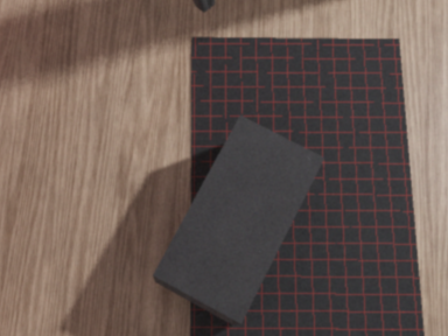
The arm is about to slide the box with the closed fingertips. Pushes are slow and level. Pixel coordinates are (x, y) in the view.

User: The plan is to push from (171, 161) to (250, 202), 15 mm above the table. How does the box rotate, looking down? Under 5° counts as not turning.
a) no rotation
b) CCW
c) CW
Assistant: c
